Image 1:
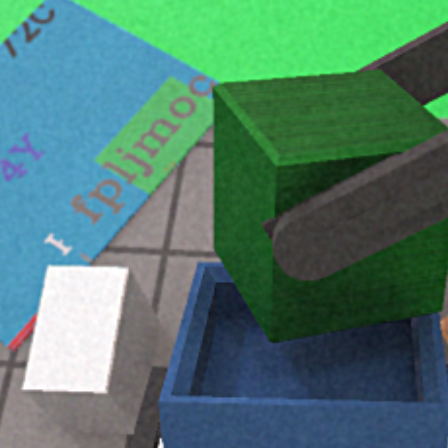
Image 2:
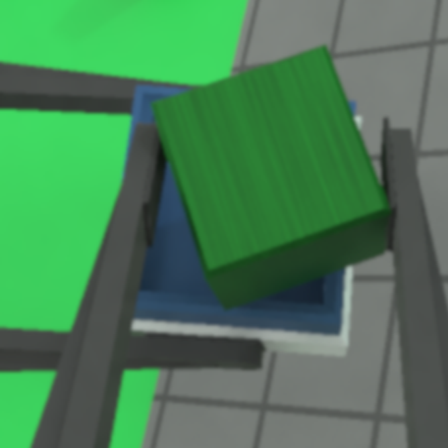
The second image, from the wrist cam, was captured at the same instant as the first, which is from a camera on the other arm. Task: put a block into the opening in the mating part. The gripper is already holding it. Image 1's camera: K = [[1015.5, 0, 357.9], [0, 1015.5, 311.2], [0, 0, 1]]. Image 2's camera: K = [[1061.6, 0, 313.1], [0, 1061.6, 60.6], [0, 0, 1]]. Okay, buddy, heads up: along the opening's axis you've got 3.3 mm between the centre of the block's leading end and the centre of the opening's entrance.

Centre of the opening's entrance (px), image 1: [311, 327]
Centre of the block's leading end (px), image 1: [323, 283]
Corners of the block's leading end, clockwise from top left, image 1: [220, 255], [365, 233], [433, 313], [273, 343]
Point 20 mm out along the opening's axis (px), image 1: [312, 210]
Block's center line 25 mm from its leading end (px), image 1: [333, 139]
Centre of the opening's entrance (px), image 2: [234, 199]
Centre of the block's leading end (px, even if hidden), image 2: [278, 206]
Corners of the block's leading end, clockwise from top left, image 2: [183, 162], [325, 113], [377, 252], [229, 305]
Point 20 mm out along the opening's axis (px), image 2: [228, 161]
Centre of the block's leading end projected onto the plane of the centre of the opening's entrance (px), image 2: [279, 211]
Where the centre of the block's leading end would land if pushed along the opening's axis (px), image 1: [323, 301]

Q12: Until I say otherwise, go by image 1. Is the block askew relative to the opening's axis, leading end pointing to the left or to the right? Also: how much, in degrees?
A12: Left, 2 deg

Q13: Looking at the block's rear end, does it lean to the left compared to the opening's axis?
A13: No

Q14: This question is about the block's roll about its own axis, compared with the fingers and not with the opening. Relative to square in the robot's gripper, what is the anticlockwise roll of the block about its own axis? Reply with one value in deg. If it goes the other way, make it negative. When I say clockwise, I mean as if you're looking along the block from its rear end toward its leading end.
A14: 20

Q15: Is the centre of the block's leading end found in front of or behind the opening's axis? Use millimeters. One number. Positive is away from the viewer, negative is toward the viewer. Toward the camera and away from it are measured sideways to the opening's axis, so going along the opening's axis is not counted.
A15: 7.9

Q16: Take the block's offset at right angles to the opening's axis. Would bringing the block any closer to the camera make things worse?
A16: No

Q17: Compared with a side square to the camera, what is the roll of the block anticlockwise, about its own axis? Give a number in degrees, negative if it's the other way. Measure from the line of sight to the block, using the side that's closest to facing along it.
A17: 24

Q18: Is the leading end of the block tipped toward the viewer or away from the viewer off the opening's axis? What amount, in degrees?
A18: Away, 2 deg

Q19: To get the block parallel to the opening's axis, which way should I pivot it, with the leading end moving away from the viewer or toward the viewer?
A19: Toward

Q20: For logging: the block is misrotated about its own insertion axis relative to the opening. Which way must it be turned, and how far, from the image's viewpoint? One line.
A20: clockwise 24 degrees

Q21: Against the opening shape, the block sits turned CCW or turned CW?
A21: CCW

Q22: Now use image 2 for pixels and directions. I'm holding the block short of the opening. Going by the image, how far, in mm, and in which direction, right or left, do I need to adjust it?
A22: 7.5 mm, left

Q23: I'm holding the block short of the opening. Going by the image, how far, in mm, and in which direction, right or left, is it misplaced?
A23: 7.5 mm, right
